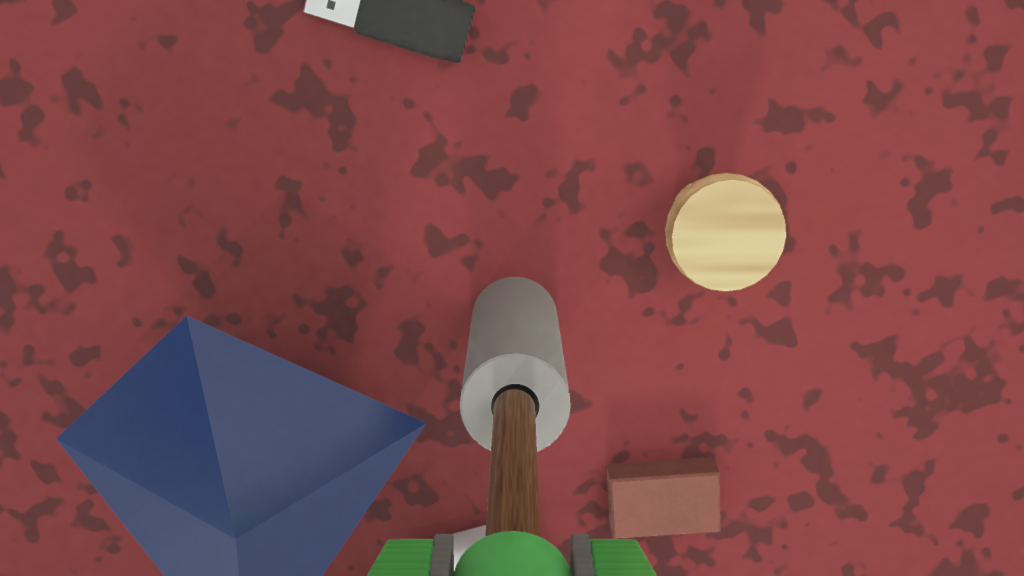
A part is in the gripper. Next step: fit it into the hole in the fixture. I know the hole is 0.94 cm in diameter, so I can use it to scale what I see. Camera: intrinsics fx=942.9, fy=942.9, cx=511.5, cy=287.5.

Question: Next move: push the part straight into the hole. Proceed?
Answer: Yes. It's lined up and straight, so guide it straight in.
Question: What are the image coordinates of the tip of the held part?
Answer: [514, 408]
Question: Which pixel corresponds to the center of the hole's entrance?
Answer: [515, 406]
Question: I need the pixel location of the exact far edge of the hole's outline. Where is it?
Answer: [515, 428]
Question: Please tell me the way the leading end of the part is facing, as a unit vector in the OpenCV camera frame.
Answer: [0.01, -0.27, 0.96]
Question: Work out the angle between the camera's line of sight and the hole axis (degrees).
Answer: 23
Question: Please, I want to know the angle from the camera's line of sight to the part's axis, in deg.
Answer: 23
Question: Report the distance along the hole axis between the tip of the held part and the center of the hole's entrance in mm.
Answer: 1.8 mm
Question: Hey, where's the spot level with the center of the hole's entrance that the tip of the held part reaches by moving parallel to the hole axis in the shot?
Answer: [514, 404]
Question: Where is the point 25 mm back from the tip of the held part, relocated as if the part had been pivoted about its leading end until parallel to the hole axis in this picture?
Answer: [514, 467]
